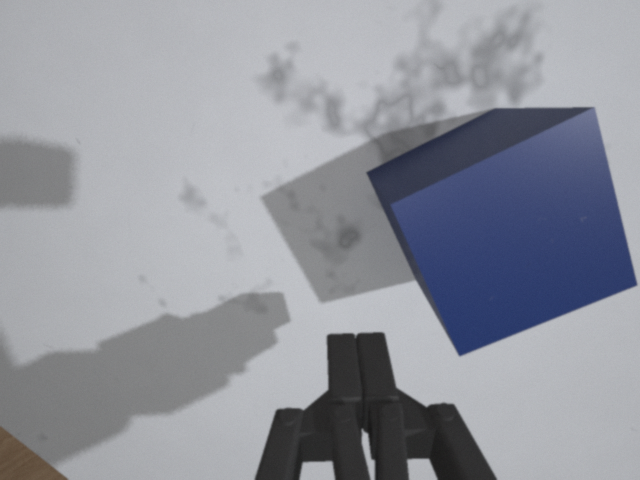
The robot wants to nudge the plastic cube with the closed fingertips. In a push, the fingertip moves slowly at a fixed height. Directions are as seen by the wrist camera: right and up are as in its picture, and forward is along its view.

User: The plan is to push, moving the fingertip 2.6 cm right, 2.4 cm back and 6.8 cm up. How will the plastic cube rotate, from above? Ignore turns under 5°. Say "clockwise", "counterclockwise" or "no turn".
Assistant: clockwise

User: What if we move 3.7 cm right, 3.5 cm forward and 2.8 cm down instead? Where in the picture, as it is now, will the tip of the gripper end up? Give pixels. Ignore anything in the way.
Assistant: (429, 388)

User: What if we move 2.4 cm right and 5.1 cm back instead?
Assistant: (483, 418)

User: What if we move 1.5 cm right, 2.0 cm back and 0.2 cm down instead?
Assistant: (410, 375)

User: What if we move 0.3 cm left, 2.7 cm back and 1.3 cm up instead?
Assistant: (352, 331)
